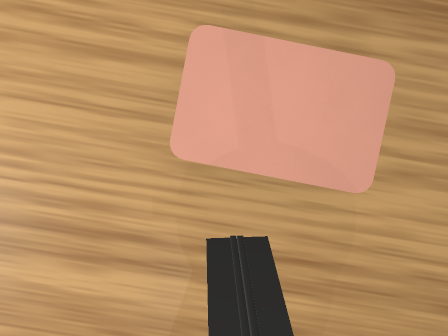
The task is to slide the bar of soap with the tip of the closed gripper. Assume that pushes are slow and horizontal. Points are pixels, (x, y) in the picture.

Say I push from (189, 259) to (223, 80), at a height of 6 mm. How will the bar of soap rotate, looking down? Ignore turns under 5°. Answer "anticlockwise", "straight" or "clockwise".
clockwise
